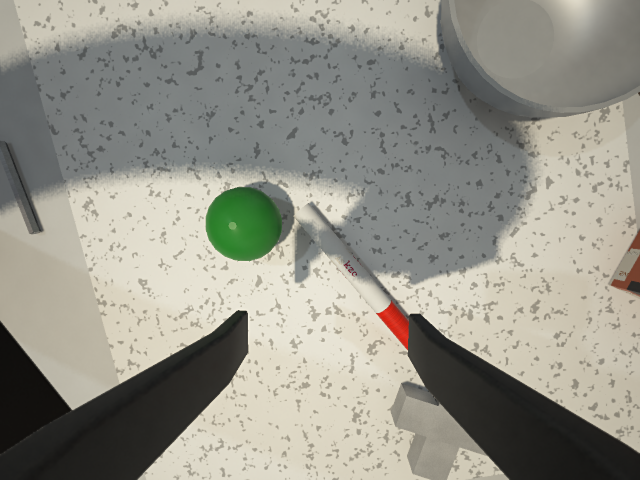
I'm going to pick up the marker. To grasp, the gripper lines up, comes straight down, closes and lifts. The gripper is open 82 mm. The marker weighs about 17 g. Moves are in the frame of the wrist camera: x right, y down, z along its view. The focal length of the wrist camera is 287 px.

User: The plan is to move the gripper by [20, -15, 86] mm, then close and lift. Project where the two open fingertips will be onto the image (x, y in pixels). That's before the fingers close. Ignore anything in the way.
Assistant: [298, 280] and [400, 281]

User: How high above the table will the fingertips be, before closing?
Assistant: 2 mm

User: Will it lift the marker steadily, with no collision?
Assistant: Yes.
